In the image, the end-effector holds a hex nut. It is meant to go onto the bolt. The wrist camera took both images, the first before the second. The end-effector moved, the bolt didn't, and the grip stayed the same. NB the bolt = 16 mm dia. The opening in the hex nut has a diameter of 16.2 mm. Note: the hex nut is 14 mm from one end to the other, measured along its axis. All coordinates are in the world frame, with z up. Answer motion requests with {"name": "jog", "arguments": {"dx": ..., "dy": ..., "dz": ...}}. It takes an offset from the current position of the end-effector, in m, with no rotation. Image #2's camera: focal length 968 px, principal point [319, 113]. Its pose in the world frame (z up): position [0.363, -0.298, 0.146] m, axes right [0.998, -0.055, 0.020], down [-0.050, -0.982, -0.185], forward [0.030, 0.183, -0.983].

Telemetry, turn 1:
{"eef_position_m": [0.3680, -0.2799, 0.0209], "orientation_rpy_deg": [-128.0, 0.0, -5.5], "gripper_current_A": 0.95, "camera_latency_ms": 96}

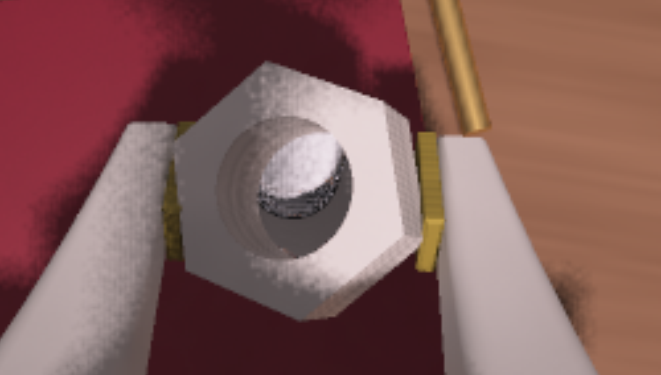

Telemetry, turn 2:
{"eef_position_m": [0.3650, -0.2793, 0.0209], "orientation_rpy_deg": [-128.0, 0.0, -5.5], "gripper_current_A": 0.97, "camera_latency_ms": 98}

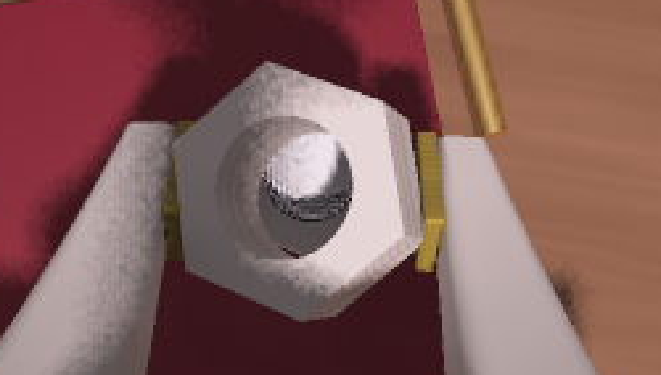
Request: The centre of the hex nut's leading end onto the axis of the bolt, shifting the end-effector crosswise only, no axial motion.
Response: {"name": "jog", "arguments": {"dx": -0.0001, "dy": 0.0082, "dz": 0.0000}}
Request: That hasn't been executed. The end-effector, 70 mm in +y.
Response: {"name": "jog", "arguments": {"dx": 0.0000, "dy": 0.0700, "dz": 0.0000}}
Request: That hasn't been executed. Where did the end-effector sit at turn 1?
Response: [0.3680, -0.2799, 0.0209]
